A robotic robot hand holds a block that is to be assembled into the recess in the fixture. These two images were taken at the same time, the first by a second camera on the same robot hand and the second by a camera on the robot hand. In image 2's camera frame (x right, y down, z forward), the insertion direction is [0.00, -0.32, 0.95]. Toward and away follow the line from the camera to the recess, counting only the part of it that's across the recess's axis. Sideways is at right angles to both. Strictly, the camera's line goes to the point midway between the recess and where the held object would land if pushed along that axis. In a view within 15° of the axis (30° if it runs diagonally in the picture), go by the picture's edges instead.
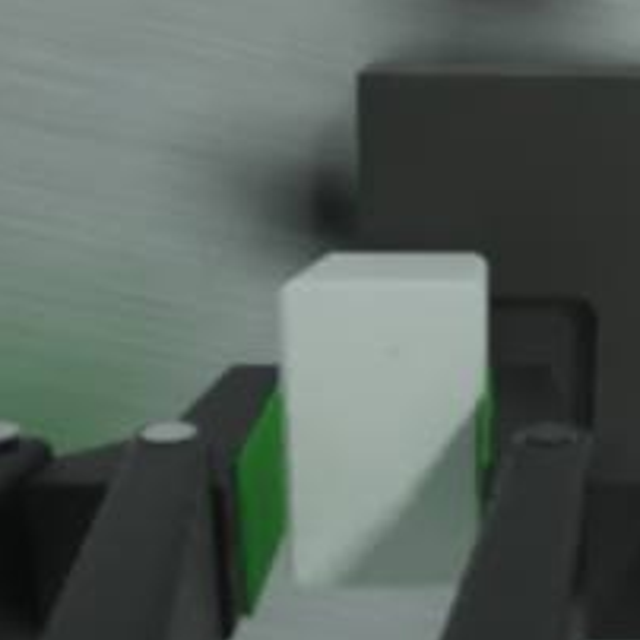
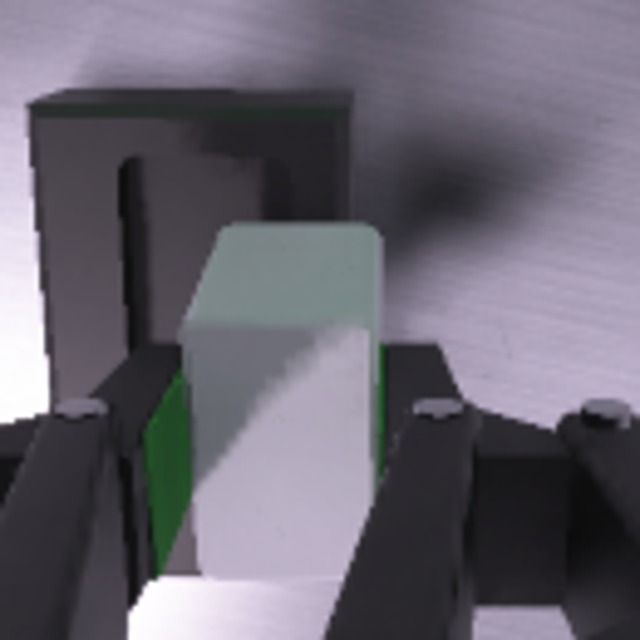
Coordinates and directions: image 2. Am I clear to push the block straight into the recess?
No. Swing the block's back end 3 degrees left and 6 degrees toward the camera, pivoting on its leading end. Shift the block 14 mm left and 1 mm toward the camera. Then guide it straight in.
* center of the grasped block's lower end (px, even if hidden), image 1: (405, 382)
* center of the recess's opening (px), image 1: (506, 425)
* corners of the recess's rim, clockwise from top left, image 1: (418, 294), (597, 297), (588, 547), (419, 545)
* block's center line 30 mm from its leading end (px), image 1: (385, 433)
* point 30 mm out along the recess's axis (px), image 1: (507, 514)
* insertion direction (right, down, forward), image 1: [0.00, -0.32, 0.95]
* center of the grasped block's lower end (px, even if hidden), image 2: (303, 340)
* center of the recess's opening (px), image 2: (208, 286)
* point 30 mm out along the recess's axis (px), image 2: (170, 350)
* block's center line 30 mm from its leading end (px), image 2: (285, 445)
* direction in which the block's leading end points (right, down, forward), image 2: [0.00, -0.43, 0.90]
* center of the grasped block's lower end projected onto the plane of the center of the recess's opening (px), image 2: (305, 335)
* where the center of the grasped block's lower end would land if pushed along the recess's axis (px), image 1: (406, 375)
